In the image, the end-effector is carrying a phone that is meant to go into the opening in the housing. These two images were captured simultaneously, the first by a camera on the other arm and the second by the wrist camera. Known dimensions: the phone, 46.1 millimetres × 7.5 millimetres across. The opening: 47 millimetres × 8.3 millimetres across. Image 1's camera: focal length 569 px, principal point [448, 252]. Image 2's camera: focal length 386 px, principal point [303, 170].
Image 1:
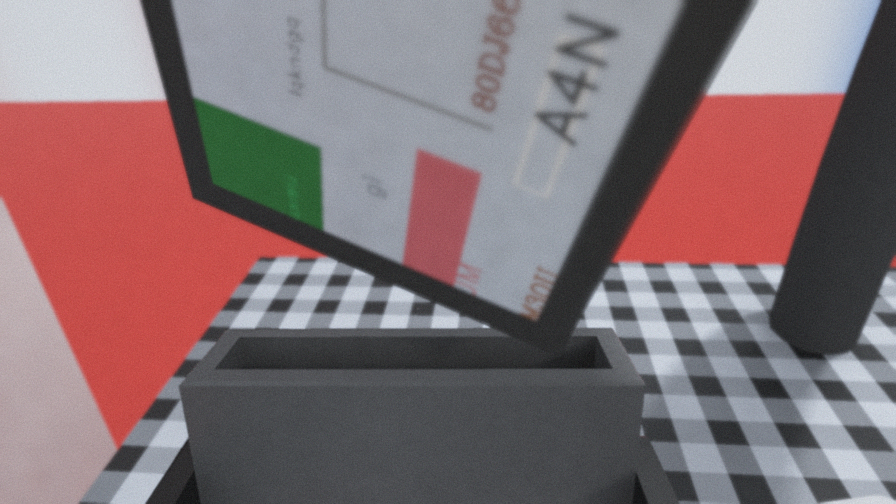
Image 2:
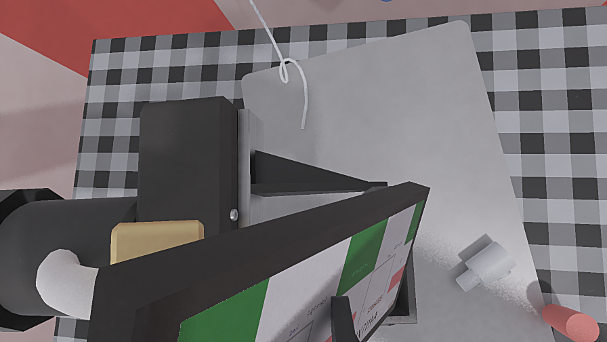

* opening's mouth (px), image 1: [414, 352]
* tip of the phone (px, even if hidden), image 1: [380, 255]
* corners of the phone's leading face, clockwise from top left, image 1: [203, 201], [234, 173], [566, 312], [552, 352]
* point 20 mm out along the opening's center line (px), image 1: [408, 194]
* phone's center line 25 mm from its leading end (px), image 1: [396, 64]
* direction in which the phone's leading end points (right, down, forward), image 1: [-0.14, 0.65, 0.75]
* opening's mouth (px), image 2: [394, 253]
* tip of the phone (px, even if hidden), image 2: [402, 245]
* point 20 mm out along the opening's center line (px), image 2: [408, 257]
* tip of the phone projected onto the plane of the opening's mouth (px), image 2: [394, 243]
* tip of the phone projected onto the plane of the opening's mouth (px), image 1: [385, 351]
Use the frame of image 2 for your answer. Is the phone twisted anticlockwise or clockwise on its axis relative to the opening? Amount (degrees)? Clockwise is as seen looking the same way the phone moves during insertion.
clockwise, 20°
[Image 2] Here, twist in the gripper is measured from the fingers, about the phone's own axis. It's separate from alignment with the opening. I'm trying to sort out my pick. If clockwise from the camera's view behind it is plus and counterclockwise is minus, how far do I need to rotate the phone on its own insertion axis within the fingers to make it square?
-17°
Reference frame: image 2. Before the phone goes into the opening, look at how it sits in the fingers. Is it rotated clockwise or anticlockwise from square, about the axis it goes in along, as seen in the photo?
It's rotated clockwise from square.
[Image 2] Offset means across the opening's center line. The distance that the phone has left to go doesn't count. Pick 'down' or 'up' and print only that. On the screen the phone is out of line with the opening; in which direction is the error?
up
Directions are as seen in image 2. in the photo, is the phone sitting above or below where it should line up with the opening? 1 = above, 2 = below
1
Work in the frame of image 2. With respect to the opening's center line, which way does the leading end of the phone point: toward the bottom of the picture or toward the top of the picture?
up
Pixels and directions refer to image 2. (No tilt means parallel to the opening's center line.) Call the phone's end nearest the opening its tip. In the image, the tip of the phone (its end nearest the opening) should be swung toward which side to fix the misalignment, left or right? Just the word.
left
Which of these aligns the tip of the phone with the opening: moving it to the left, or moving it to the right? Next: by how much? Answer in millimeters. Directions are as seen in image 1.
right, 4 mm
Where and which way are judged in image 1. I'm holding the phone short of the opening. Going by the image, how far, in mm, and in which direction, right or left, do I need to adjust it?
4 mm, right
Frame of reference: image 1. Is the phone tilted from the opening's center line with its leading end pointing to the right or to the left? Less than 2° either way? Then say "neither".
left
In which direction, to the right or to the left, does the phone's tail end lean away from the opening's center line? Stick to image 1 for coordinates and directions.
right
